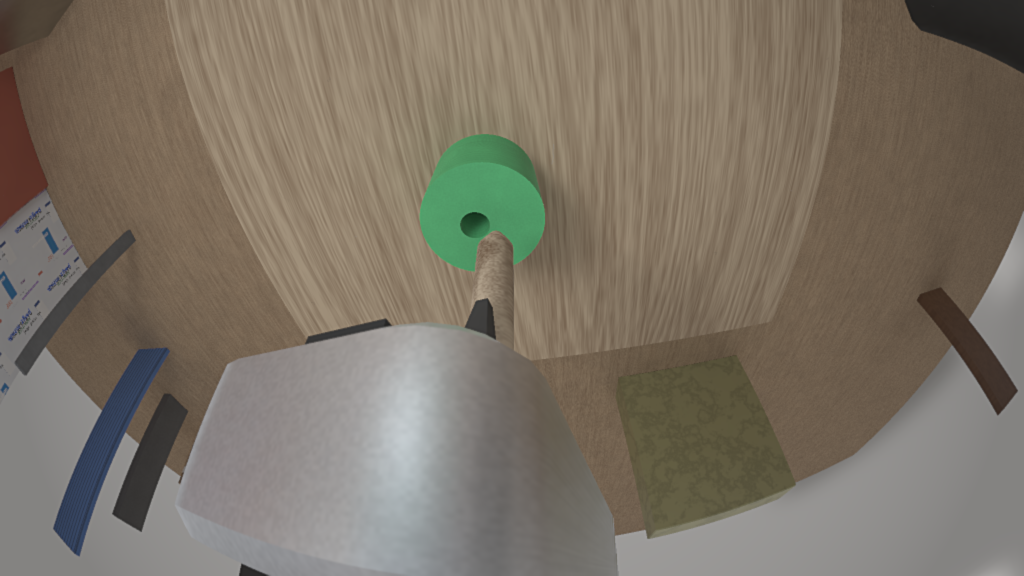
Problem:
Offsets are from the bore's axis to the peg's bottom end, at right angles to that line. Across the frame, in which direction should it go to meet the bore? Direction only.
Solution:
left
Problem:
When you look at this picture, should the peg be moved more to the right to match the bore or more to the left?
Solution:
left
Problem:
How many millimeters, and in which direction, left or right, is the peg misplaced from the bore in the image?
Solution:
11.2 mm, right
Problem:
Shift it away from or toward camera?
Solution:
Away
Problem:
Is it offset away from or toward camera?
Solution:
Toward
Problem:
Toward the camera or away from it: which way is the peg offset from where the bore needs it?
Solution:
Toward
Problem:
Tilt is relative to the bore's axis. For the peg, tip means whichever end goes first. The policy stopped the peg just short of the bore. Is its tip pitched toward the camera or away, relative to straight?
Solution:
Its tip is pitched toward the camera.
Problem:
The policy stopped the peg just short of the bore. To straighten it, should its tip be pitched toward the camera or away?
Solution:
Its tip should be pitched away from the camera.
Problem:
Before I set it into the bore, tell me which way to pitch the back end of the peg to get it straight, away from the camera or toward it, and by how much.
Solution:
Toward the camera by 5°
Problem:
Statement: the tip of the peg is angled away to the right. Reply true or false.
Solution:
true
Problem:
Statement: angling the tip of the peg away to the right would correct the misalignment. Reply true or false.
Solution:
false
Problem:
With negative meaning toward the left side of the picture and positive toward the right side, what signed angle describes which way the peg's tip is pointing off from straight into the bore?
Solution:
+2°
